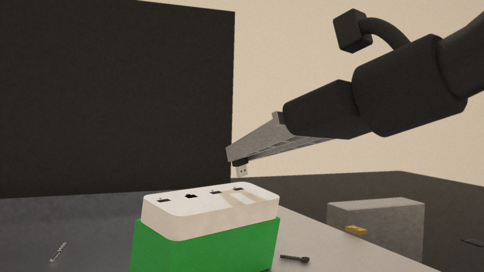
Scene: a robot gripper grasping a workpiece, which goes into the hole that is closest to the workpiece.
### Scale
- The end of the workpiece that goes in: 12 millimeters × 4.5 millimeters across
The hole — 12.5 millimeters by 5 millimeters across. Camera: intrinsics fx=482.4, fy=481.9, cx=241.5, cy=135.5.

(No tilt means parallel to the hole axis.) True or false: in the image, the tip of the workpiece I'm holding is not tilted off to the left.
True

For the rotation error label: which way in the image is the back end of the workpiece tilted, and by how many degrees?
Left, 18°

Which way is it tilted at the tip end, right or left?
right

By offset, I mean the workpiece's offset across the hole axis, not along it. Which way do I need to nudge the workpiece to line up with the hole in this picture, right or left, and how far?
Left, 2.0 mm

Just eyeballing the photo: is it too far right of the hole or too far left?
It's too far right.
